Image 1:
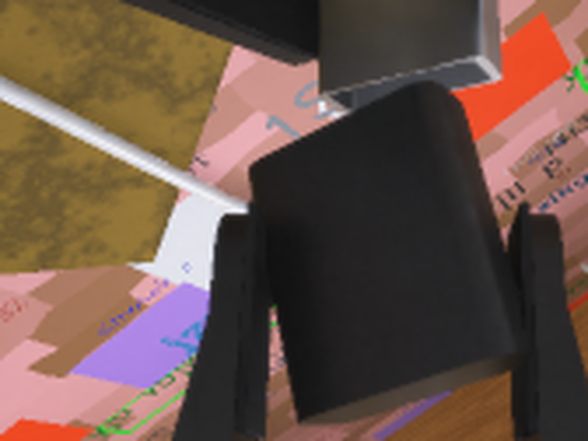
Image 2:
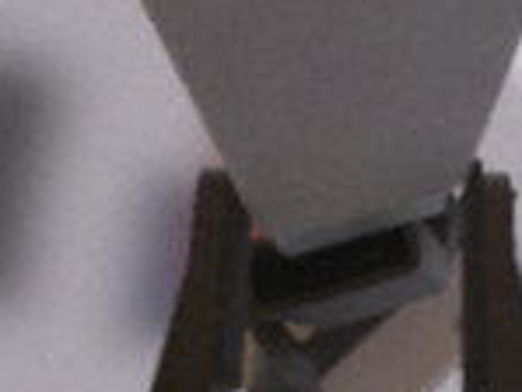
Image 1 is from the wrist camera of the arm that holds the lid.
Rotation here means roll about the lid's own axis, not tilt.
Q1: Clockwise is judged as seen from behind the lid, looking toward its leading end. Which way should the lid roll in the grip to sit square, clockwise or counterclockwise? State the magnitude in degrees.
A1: 28 deg clockwise
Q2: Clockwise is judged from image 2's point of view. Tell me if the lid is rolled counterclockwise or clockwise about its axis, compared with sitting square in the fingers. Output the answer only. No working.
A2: Clockwise
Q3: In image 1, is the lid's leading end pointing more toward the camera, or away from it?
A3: Away
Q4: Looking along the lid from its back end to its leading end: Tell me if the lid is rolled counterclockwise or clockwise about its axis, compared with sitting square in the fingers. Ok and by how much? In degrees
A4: 28 deg counterclockwise
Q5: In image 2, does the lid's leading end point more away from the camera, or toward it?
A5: Toward
